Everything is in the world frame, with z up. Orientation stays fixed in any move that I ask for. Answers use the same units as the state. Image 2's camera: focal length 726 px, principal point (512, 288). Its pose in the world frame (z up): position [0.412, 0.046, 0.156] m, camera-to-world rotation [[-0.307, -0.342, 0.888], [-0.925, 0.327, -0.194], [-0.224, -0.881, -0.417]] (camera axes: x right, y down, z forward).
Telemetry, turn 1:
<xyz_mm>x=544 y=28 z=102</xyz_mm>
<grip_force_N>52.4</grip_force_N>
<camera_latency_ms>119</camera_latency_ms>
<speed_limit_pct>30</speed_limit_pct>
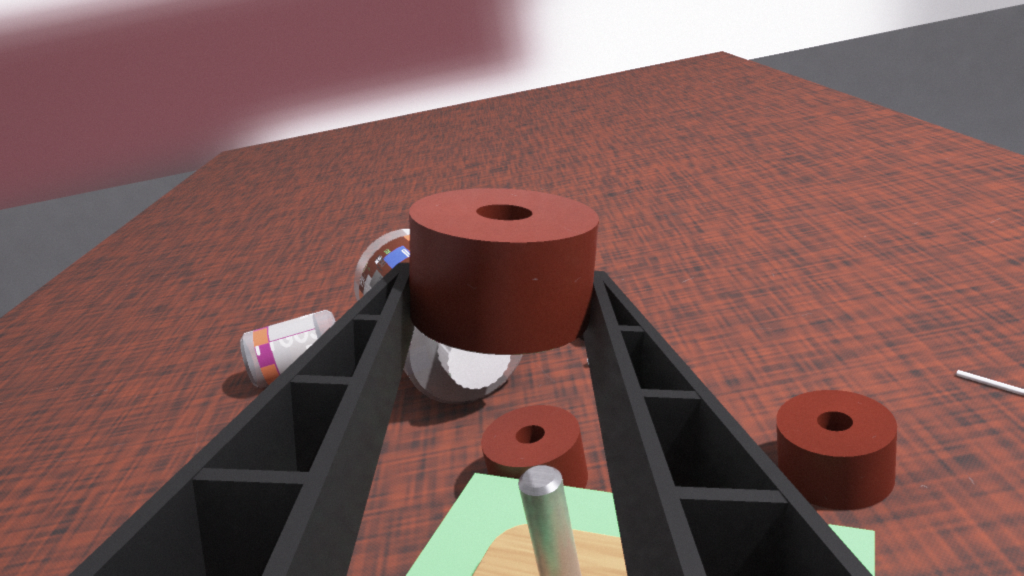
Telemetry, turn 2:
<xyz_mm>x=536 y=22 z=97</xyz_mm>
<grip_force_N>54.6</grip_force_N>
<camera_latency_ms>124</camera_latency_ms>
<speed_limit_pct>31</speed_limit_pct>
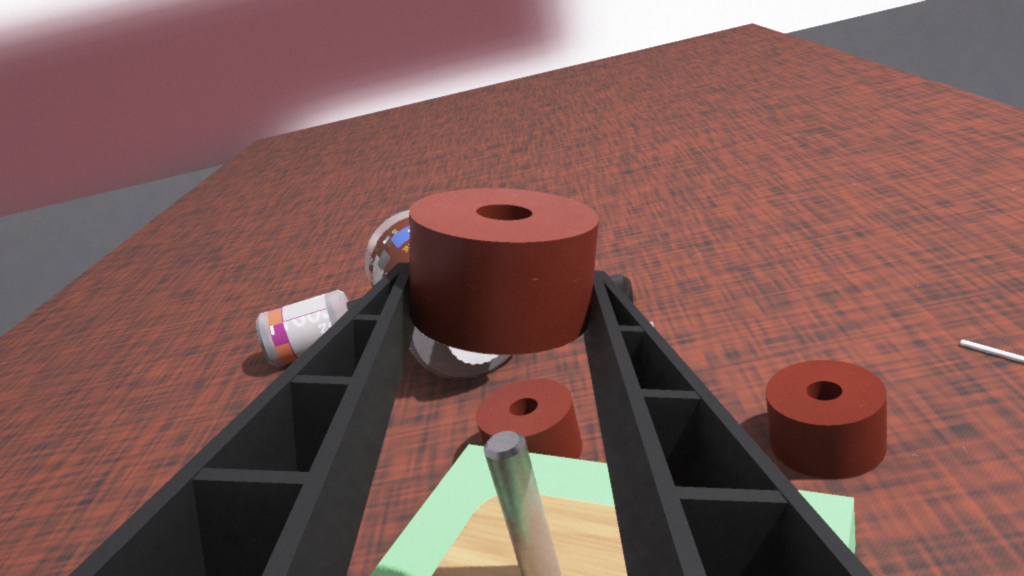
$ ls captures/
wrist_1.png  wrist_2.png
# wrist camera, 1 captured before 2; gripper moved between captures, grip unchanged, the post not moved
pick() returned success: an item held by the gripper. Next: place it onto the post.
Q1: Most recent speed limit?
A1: 31%

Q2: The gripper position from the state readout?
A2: x=536 y=22 z=97

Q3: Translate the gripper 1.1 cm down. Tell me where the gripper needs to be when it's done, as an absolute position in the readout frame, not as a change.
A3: x=536 y=22 z=86

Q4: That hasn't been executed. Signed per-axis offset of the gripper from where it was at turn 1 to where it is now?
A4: x=-8 y=-6 z=-5
